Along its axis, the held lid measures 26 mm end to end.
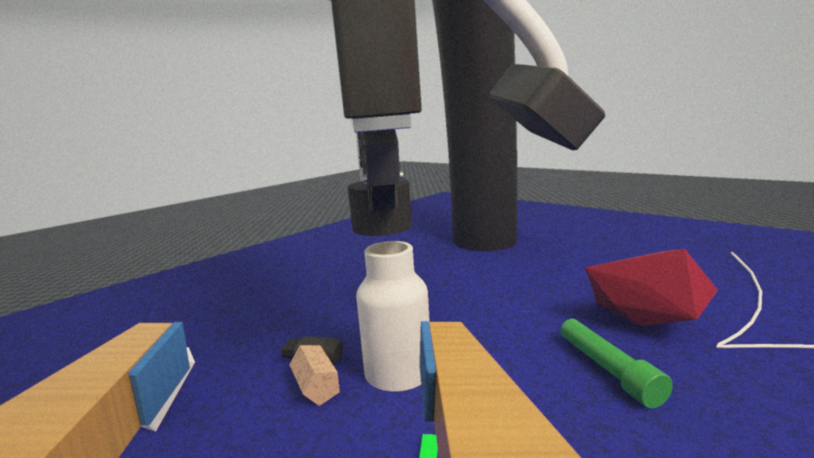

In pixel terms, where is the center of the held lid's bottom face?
(382, 227)
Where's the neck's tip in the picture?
(388, 248)
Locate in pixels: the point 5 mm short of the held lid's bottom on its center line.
(381, 219)
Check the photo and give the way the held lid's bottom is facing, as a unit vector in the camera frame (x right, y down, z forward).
[0.08, 0.96, 0.28]
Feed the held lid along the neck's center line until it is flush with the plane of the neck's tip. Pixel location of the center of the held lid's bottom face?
(384, 248)
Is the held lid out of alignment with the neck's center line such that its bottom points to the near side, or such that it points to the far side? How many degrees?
1° to the far side
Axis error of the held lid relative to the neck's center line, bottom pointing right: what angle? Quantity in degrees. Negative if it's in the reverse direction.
1
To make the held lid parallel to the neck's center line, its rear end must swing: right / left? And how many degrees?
1° right
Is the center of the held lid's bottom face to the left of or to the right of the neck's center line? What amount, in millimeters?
3 mm left
